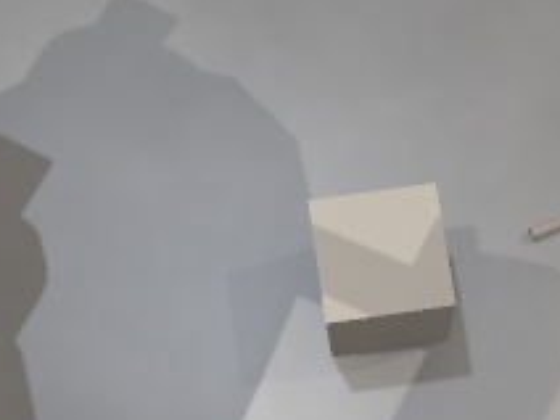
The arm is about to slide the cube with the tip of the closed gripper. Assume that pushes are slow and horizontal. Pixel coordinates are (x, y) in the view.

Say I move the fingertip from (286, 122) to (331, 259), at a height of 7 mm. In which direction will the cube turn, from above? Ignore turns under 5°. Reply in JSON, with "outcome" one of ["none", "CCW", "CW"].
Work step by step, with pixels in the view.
In the view, it goes mostly down.
The center of mass is at (381, 273). Projected to the push's height, it's at (381, 285).
The push's line passes left of the center of mass.
Pushing down, left of the center of mass, turns it counterclockwise.
Answer: {"outcome": "CCW"}
